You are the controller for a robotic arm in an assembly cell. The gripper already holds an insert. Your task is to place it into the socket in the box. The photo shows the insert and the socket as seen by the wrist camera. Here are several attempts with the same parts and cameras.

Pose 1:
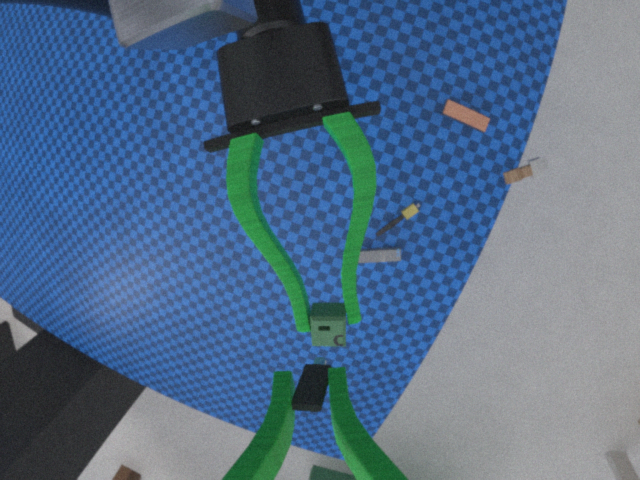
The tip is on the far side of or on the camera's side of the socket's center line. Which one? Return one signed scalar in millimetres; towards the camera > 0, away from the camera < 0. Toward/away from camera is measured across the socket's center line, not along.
0
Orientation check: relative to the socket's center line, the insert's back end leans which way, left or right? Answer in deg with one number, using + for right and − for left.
-7
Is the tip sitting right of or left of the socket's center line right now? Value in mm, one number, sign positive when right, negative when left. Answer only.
0
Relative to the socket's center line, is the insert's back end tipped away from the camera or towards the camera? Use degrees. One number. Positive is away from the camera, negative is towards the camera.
-4

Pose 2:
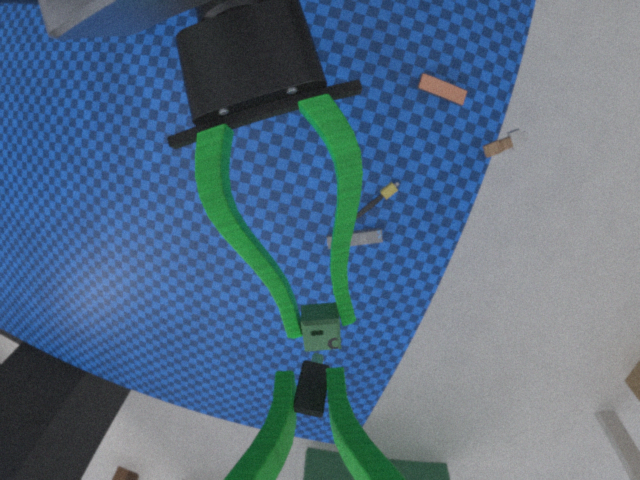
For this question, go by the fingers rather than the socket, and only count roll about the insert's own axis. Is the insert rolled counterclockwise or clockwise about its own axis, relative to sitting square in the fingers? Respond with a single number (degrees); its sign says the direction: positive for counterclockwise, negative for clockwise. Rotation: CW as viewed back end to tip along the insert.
-17
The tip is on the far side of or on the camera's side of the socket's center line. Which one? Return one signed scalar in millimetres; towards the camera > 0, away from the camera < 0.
-3
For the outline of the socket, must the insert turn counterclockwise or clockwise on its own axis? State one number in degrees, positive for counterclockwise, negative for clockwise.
+16
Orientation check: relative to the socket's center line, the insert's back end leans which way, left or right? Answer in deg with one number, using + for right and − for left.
-8
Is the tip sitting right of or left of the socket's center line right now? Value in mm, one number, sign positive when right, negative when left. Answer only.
0

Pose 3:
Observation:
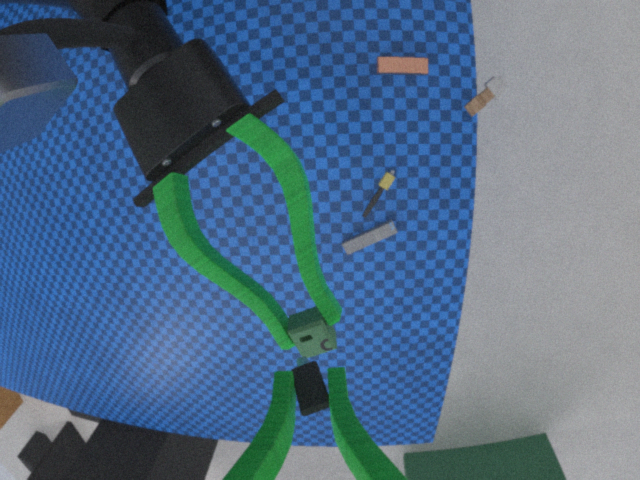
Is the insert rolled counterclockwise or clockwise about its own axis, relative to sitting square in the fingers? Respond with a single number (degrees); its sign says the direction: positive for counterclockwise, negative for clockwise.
+14
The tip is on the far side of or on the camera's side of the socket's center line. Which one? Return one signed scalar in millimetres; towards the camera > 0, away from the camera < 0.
-3
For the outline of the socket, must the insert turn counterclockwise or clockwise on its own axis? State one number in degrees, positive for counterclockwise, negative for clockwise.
+5
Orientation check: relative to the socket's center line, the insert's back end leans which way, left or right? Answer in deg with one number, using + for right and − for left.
+12
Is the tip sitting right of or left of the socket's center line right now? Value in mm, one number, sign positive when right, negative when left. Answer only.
-2
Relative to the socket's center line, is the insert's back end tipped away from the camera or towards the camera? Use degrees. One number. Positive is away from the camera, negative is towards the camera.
-4

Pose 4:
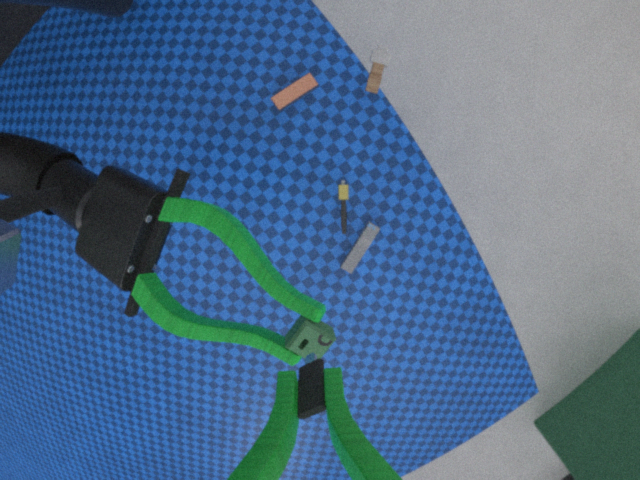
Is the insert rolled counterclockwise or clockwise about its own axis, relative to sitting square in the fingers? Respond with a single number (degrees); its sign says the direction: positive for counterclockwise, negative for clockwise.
+29
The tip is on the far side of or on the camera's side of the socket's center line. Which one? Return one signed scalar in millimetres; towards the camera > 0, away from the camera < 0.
+3
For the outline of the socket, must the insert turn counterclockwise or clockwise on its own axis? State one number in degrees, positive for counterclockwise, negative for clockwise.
+20
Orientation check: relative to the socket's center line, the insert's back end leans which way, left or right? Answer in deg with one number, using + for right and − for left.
-5
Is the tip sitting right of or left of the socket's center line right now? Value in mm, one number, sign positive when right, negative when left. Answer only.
+3
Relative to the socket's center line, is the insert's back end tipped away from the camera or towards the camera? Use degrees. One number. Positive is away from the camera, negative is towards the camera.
+14

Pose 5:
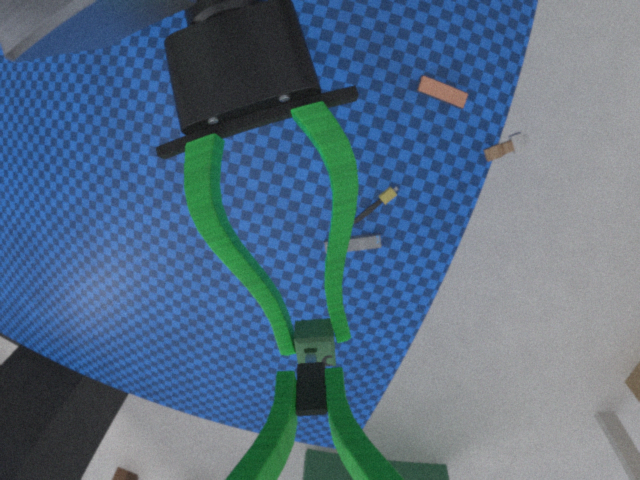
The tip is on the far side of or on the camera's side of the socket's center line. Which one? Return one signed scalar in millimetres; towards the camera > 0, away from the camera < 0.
0
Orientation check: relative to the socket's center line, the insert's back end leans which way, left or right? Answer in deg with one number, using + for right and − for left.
0
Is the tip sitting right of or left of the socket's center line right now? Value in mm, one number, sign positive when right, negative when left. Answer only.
0
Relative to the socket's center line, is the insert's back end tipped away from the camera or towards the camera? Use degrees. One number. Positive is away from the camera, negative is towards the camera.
0

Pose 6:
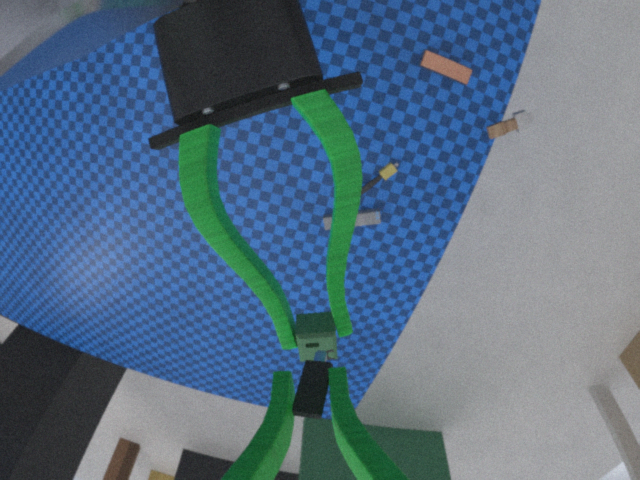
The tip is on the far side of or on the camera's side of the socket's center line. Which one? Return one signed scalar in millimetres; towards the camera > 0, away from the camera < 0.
+1
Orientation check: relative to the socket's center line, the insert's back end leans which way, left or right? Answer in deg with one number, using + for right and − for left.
-13
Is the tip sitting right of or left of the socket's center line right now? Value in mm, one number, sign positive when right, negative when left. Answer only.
+4
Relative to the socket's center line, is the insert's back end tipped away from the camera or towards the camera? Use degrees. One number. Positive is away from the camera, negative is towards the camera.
+2

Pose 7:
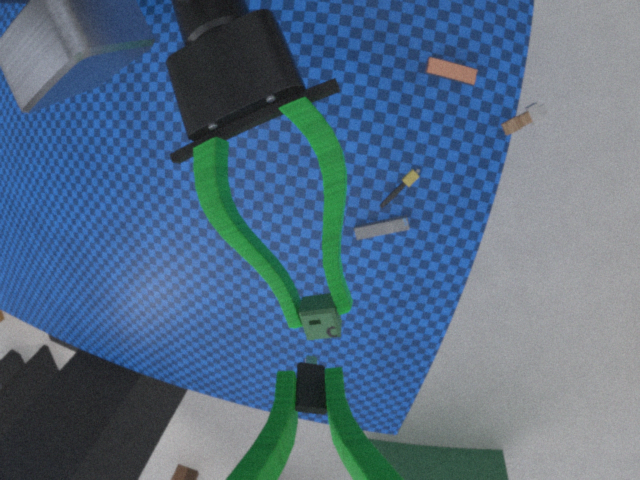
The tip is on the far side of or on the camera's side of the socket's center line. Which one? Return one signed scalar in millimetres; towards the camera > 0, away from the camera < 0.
-2
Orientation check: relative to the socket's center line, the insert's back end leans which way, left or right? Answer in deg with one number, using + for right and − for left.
+5
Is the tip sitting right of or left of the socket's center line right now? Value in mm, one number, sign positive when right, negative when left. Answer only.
+1
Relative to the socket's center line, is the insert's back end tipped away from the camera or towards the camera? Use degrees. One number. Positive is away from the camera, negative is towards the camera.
-7

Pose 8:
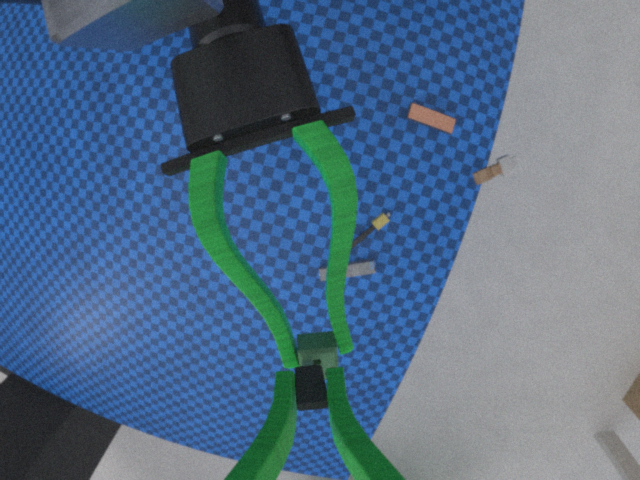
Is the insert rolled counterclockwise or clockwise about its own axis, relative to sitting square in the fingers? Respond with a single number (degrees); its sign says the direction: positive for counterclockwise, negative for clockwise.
-1
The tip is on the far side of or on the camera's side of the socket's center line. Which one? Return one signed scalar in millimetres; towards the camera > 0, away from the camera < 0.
+2
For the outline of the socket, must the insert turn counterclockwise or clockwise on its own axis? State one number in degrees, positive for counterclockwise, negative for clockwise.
+1
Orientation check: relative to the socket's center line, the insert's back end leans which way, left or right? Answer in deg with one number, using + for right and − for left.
+2
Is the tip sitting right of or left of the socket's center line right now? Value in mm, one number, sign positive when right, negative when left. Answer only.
-3
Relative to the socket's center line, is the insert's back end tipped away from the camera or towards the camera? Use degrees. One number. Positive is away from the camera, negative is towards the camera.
-6
